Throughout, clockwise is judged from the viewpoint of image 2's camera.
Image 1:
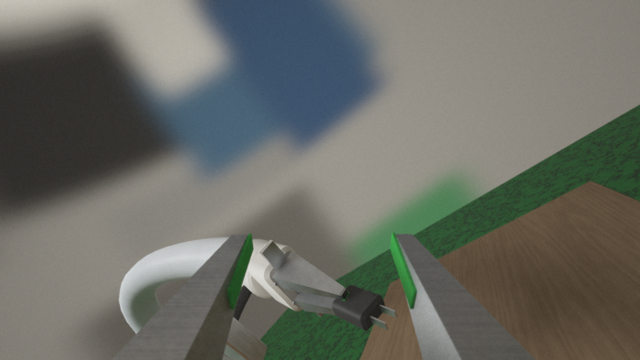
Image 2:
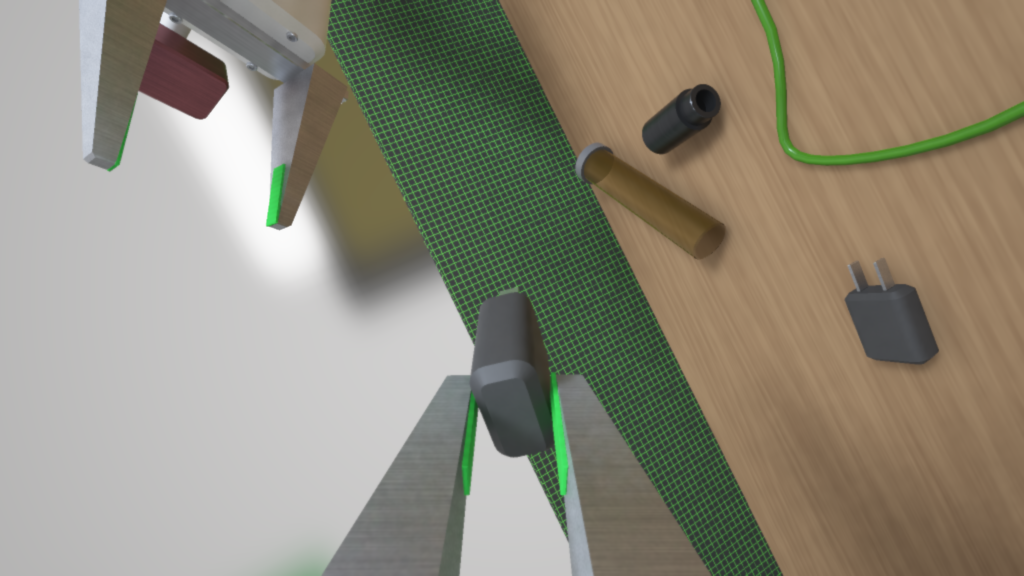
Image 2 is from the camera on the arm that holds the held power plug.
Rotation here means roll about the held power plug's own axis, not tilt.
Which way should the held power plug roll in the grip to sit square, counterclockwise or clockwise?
Clockwise
